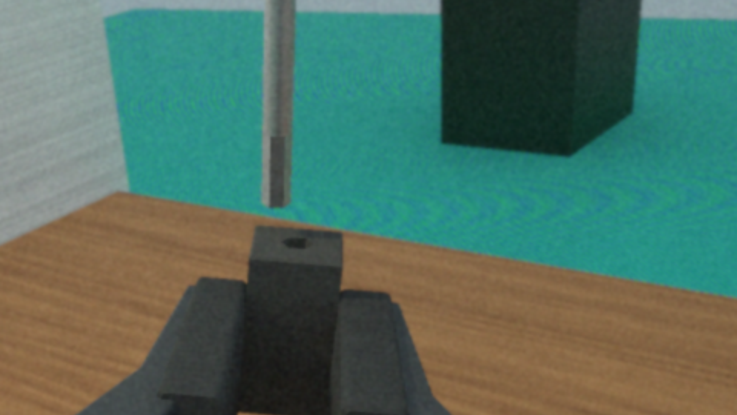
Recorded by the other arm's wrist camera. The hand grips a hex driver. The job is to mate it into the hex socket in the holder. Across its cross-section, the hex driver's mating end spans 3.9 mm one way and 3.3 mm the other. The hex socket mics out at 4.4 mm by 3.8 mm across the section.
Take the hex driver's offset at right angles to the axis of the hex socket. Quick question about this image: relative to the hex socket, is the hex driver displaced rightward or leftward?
It's displaced leftward.

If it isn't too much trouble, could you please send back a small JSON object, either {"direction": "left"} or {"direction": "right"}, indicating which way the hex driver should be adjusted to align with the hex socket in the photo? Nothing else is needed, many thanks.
{"direction": "right"}

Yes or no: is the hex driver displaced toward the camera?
No

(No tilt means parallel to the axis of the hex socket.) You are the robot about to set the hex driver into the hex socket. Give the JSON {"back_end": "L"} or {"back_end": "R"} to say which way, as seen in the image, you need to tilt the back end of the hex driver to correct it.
{"back_end": "R"}
